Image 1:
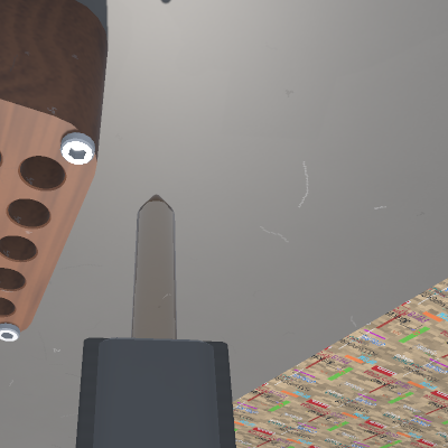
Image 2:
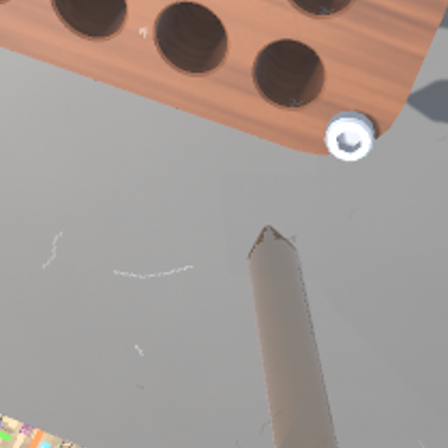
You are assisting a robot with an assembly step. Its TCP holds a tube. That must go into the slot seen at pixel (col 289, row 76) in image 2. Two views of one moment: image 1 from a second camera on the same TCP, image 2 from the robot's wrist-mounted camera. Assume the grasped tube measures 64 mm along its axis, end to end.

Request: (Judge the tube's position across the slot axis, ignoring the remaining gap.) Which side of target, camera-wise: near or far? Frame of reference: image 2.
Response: Far.

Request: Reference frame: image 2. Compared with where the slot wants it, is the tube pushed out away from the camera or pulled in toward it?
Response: Pushed out

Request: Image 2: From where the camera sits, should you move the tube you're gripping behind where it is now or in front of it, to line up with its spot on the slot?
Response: In front

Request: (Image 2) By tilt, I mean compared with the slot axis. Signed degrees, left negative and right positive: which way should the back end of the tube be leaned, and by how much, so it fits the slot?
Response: -14°

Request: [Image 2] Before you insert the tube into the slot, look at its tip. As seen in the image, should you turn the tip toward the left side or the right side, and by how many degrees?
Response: The right side, 14 degrees
